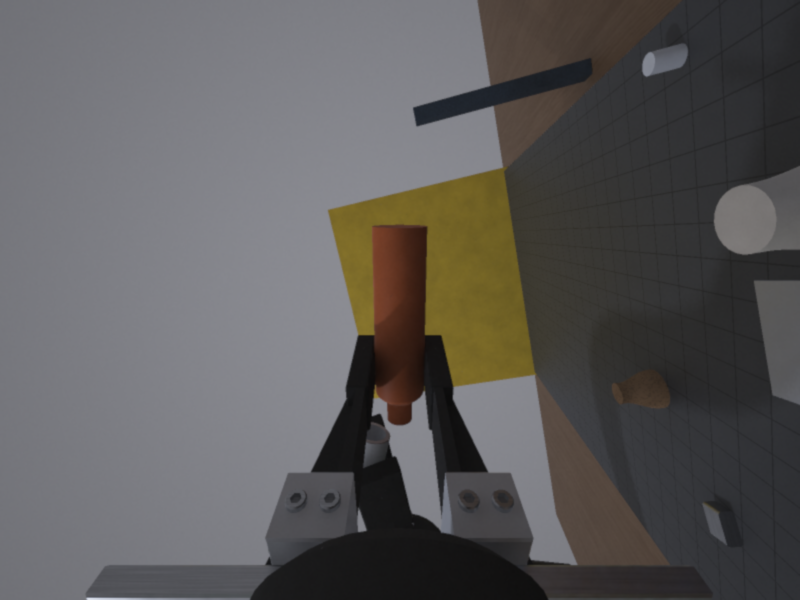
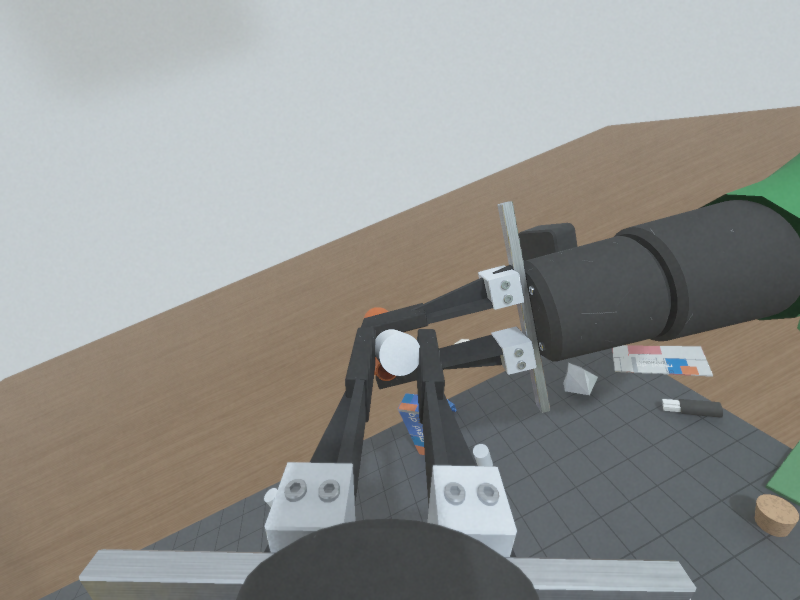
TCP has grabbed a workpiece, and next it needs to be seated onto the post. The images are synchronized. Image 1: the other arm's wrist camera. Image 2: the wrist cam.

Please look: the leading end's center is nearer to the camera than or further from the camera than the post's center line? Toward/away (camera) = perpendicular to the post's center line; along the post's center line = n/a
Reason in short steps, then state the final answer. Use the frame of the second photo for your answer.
The second photo: leading end at (391, 347), post at (387, 370)
The first photo: leading end at (371, 432), post at (399, 418)
Let g be the gap along the axis, d the offset away from the second photo's camera, and s the offset to the right in the second photo
s ≈ 4.6 mm
In the second photo it looks -10.9 mm out along the axis: 0.43 g + 0.9 d - 0.03 s = -10.9
In the first photo it looks 6.2 mm out along the axis: 0.81 g - 0.04 d + 0.58 s = 6.2
Solving: g = 3.7 mm, d = -13.7 mm
Answer: nearer

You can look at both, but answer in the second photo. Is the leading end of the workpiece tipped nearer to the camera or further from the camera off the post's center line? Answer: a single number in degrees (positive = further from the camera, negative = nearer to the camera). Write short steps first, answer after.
Leading end at (391, 347)
20 mm back along its center line: (398, 352)
If it were straight, that would be at (395, 363)
The difference has a component of 9.6 px nearer to the camera
At about 2.08 px/mm, that's 9.6 / 2.08 = 4.6 mm
Its rear end leans asin(4.6 / 20) = 13° that way, so its leading end points further from the camera
Answer: 13
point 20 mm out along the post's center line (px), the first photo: (399, 452)
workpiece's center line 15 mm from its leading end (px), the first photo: (365, 460)
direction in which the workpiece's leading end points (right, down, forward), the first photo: [0.22, -0.96, -0.14]
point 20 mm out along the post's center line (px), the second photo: (390, 389)
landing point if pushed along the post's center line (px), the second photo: (390, 344)
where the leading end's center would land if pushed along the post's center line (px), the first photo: (371, 425)

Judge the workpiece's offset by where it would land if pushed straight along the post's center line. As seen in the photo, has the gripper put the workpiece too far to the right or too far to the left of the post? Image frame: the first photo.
It has put it too far to the left.

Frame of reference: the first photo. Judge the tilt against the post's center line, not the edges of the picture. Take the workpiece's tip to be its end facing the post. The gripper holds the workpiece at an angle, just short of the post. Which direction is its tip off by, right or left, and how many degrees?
Right, 13 degrees
